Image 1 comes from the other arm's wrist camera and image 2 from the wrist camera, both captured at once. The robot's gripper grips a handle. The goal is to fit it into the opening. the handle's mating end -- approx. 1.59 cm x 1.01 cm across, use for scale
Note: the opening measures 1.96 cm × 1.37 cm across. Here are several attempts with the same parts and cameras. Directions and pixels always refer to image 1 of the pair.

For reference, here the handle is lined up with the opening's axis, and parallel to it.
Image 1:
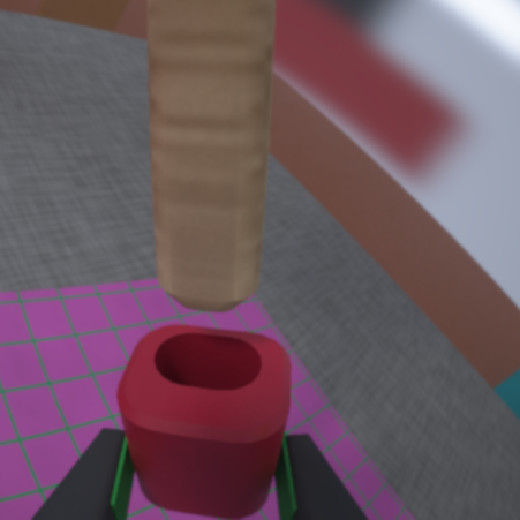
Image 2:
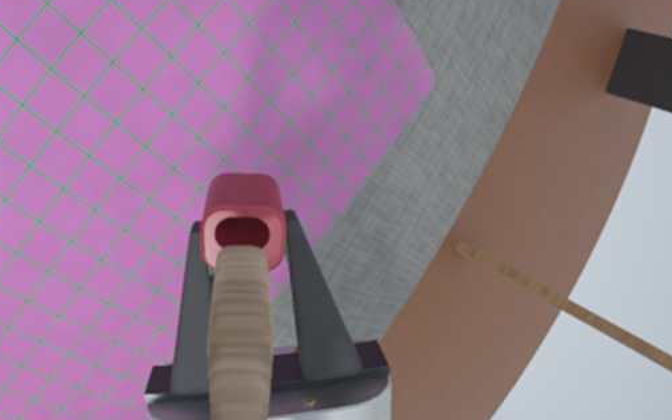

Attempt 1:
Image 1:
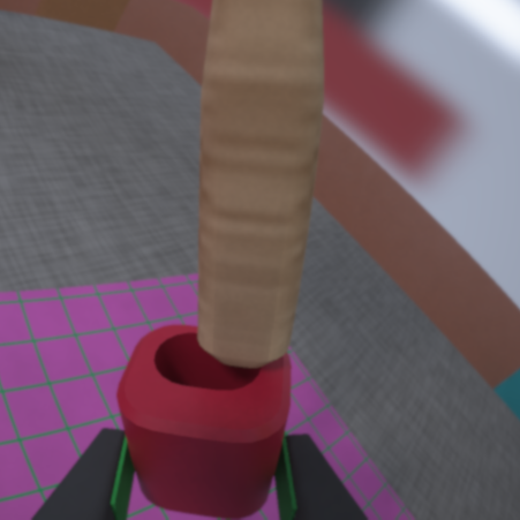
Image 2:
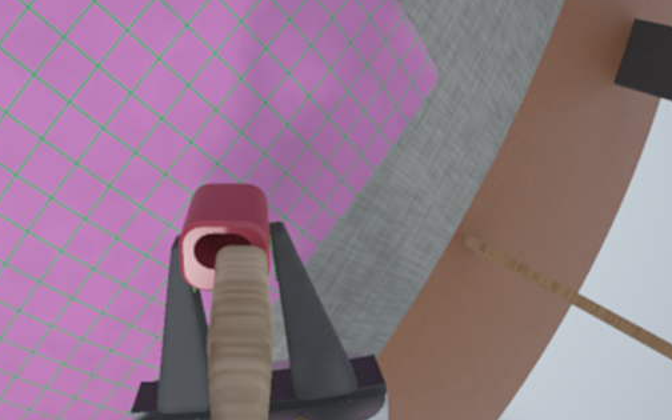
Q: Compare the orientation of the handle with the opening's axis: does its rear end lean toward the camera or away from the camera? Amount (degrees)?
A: Away, 0.4 degrees
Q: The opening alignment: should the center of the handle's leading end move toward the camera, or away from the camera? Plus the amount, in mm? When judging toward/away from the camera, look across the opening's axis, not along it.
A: Away, 0.3 mm

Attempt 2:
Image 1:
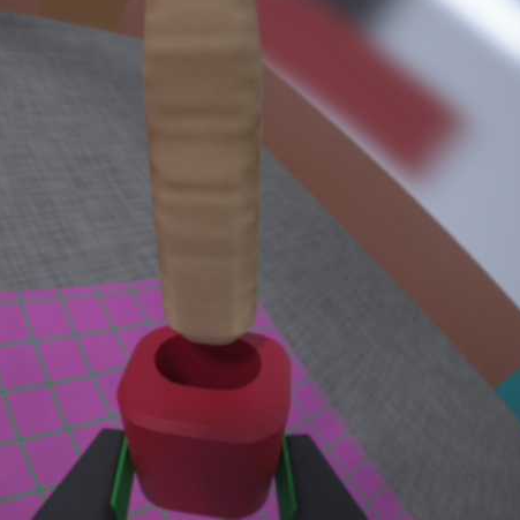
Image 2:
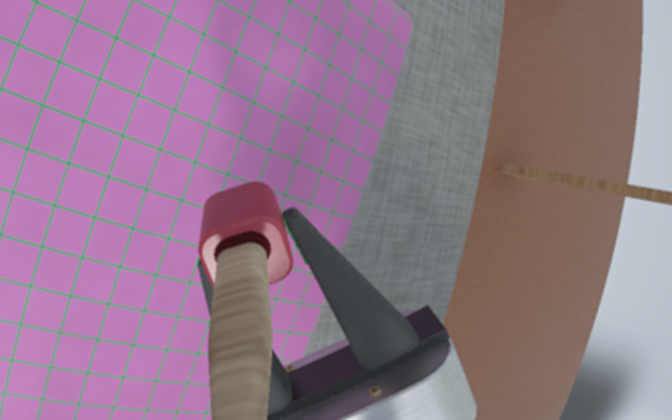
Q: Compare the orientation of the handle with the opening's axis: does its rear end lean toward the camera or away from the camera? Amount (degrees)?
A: Away, 0.3 degrees
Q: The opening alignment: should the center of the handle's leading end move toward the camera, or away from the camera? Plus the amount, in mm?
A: Toward, 1.9 mm

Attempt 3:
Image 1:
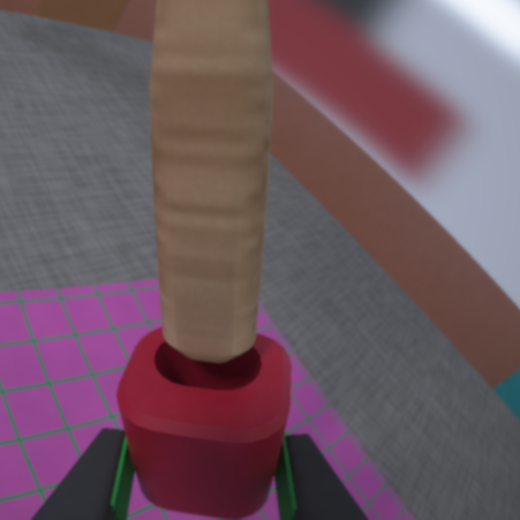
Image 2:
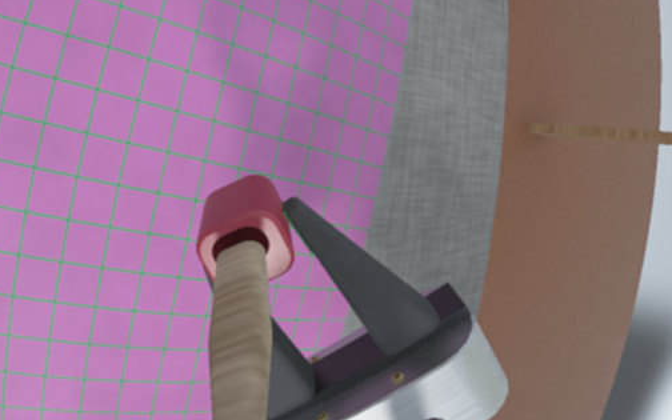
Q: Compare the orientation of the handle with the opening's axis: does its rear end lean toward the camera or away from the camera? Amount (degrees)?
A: 0.0 degrees
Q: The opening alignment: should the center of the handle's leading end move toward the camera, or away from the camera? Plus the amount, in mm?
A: Away, 0.1 mm
